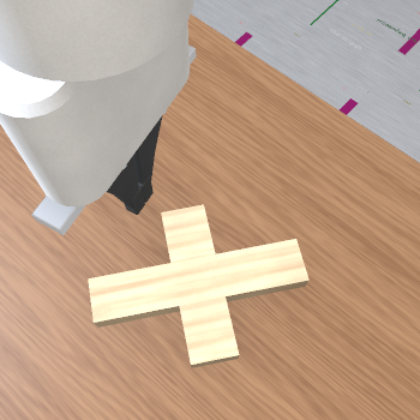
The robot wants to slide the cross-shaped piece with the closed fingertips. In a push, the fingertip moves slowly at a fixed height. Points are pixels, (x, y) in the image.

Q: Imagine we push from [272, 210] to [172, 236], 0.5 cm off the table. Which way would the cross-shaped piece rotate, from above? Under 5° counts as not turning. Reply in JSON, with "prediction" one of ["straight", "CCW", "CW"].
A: {"prediction": "CCW"}
